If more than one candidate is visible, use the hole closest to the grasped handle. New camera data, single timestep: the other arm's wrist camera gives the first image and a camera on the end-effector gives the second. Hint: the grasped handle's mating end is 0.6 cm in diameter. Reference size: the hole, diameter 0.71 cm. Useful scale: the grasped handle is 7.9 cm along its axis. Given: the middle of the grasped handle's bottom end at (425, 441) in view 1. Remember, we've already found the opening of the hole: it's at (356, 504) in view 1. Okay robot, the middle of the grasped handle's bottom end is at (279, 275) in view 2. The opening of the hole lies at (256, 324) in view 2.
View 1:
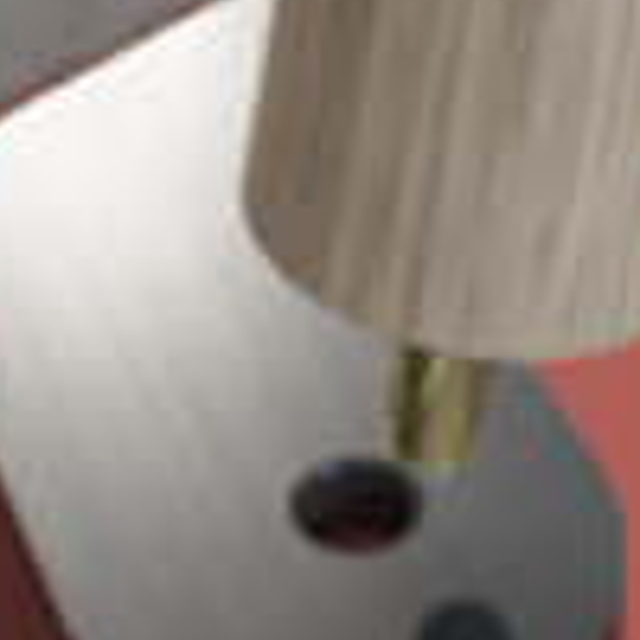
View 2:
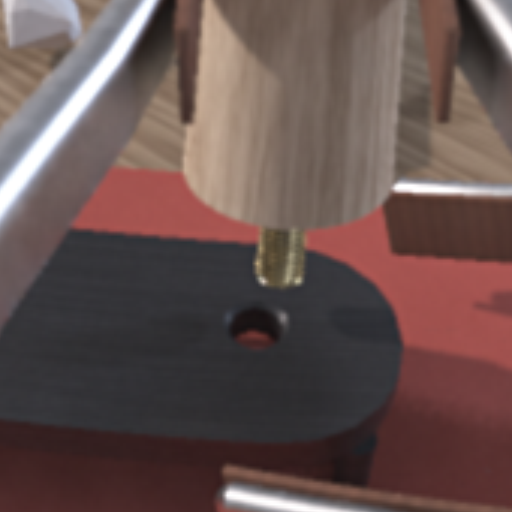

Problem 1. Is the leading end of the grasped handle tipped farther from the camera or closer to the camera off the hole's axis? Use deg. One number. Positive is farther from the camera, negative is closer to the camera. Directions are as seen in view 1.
-4
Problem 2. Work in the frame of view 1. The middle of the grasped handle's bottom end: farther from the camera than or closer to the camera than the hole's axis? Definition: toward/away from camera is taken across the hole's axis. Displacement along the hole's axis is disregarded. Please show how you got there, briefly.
View 1: leading end at (425, 441), hole at (356, 504)
View 2: leading end at (279, 275), hole at (256, 324)
Let g be the gap along the axis, d the offset away from view 1's camera, and s the offset to the right in view 1
s ≈ 4.2 mm
In view 1 it looks 3.5 mm out along the axis: 0.7 g + 0.71 d - 0.01 s = 3.5
In view 2 it looks 2.3 mm across the axis (right is positive): -0.94 d + 0.33 s = 2.3
Solving: g = 6.0 mm, d = -1.0 mm
Final answer: Closer
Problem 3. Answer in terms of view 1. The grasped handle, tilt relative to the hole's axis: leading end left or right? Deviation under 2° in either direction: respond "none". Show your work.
Leading end at (425, 441)
20 mm back along its center line: (481, 159)
If it were straight, that would be at (422, 172)
The difference has a component of 60.4 px right
At about 18.67 px/mm, that's 60.4 / 18.67 = 3.2 mm
Its top leans asin(3.2 / 20) = 9° that way, so its leading end points left
Final answer: Left
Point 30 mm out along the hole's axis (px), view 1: (341, 105)
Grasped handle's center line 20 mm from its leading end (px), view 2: (290, 146)
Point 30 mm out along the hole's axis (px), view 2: (272, 159)
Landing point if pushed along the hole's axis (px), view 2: (276, 306)
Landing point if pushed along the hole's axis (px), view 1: (425, 515)
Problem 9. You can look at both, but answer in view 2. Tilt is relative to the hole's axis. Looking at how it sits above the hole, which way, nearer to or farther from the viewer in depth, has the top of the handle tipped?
Away from the viewer
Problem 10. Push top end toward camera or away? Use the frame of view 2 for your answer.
toward
